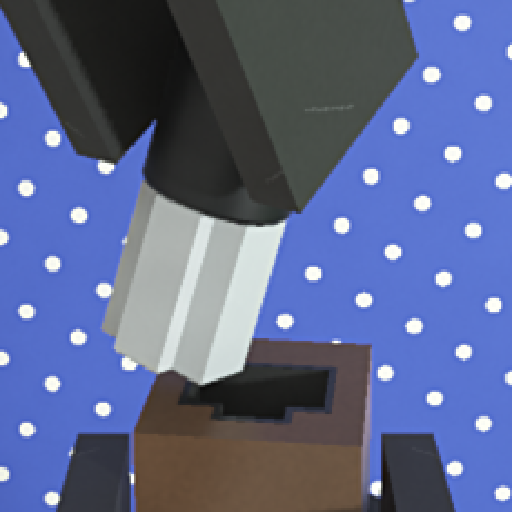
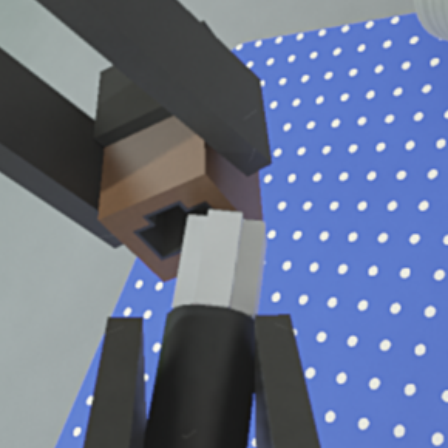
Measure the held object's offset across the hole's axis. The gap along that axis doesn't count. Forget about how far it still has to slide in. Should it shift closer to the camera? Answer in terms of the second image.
No

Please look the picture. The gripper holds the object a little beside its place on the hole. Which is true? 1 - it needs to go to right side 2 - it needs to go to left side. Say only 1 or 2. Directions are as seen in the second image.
2

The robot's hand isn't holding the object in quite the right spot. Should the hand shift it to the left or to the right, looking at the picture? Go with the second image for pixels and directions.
It should shift it to the left.

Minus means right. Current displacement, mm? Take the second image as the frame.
-7.0 mm

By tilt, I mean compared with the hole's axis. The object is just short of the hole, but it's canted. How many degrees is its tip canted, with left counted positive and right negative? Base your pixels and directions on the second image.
-10°

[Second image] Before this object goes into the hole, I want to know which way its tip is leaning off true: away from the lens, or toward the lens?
Toward the lens

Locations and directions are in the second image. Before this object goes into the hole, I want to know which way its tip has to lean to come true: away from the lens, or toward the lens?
Away from the lens

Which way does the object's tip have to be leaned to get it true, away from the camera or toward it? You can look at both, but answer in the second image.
Away

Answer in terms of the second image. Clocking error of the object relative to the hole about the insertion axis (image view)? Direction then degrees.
CW 27 deg
